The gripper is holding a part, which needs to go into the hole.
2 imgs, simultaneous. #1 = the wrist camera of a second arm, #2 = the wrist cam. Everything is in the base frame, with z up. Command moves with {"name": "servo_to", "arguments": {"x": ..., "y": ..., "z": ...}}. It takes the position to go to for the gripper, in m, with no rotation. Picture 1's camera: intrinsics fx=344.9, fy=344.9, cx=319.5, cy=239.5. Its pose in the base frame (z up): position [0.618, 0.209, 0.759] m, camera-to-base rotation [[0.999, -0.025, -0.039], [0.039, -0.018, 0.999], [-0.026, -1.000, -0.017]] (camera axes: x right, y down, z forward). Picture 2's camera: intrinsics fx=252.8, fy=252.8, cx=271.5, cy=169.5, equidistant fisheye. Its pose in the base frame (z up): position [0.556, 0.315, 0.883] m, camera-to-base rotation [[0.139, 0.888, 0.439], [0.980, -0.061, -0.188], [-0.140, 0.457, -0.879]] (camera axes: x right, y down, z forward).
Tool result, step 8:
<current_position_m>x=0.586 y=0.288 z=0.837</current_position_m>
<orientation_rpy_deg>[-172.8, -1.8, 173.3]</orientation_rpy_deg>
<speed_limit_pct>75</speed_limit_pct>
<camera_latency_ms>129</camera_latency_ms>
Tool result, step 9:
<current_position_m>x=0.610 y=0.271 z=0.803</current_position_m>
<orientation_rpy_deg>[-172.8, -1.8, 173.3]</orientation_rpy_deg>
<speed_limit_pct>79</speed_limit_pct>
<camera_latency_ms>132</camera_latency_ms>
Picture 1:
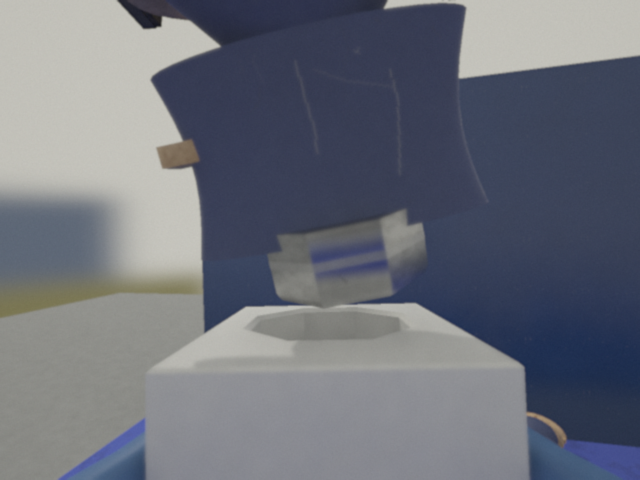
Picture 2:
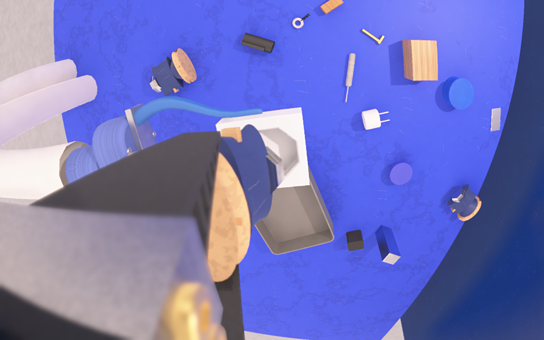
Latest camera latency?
132 ms
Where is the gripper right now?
x=0.610 y=0.271 z=0.803
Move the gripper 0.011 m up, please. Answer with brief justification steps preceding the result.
Now at x=0.610 y=0.271 z=0.803
Move by x=0.000 y=0.000 z=0.011
x: 0.610 + 0.000 = 0.610
y: 0.271 + 0.000 = 0.271
z: 0.803 + 0.011 = 0.814
Answer: {"name": "servo_to", "arguments": {"x": 0.610, "y": 0.271, "z": 0.814}}
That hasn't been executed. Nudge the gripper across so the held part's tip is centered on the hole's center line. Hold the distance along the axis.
{"name": "servo_to", "arguments": {"x": 0.605, "y": 0.277, "z": 0.803}}
